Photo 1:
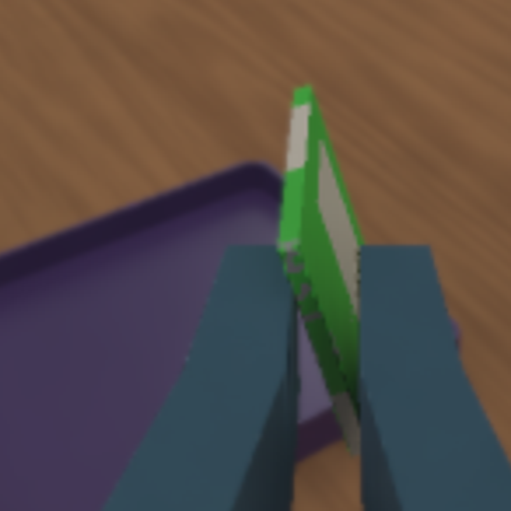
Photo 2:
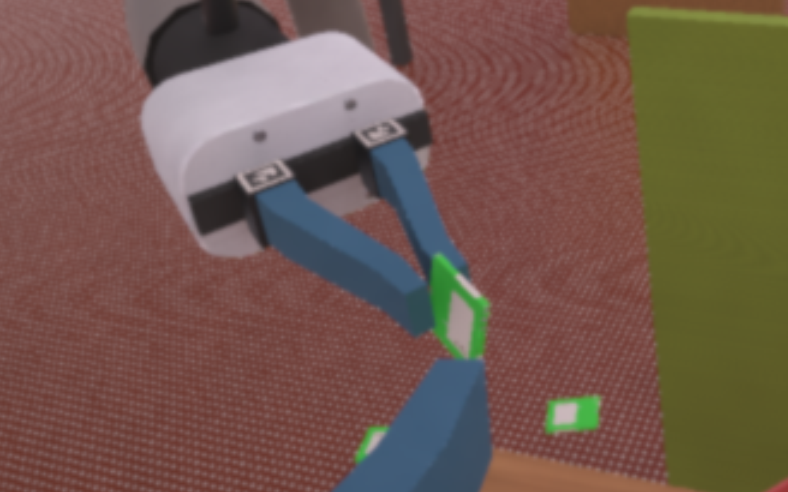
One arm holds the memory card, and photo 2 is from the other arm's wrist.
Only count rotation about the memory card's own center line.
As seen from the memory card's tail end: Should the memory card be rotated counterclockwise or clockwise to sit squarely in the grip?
clockwise
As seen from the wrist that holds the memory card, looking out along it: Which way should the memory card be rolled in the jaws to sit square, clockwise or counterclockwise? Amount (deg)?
clockwise, 16 deg
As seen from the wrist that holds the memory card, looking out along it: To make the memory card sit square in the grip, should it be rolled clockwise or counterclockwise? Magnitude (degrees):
clockwise, 16 deg
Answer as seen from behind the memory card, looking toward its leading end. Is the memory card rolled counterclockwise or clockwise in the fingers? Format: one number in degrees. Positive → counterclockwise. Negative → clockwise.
16
